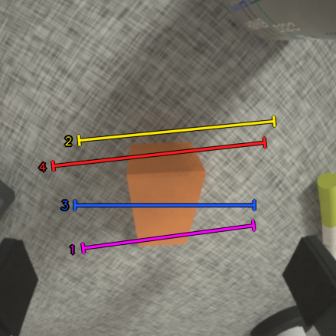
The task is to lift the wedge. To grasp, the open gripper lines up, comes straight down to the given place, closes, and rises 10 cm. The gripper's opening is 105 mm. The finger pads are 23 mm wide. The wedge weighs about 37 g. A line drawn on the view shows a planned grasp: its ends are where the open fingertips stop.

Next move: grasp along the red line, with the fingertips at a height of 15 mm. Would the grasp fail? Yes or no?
No
